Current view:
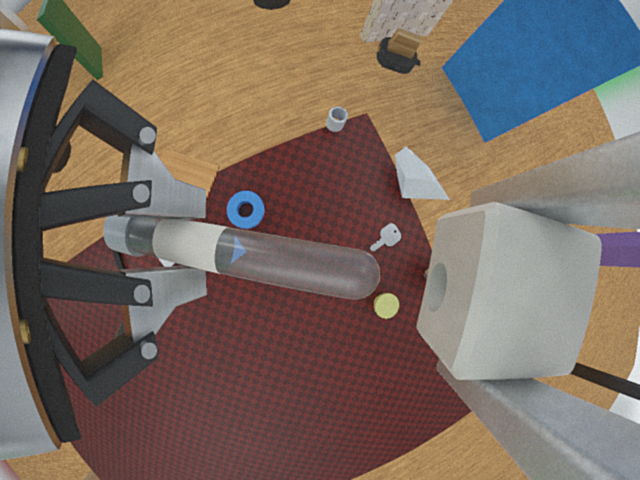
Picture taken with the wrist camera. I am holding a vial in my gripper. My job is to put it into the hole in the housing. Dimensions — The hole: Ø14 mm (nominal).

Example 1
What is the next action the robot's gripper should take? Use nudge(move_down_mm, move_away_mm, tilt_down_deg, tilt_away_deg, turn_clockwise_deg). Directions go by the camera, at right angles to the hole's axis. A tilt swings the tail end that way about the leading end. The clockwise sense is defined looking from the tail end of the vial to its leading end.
nudge(0.0, 0.1, 0, 0, 0)
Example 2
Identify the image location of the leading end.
(379,278)
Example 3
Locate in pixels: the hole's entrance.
(436,287)
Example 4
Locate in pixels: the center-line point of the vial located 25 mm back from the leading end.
(286,262)
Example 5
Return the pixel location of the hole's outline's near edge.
(446,288)
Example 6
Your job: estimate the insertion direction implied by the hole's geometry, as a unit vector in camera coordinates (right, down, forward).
[0.98, 0.17, -0.10]
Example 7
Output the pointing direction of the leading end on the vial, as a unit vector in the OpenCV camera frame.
[0.98, 0.17, -0.09]
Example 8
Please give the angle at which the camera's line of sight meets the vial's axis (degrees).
80
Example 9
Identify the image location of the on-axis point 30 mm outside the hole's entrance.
(329,269)
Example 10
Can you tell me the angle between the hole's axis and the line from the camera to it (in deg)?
68
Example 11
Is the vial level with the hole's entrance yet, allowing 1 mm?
no
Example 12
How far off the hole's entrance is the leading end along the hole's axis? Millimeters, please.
16.6 mm
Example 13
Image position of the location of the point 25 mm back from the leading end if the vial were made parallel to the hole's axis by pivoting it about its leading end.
(286,262)
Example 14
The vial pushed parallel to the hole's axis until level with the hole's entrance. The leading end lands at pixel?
(436,287)
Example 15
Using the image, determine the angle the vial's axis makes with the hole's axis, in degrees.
0
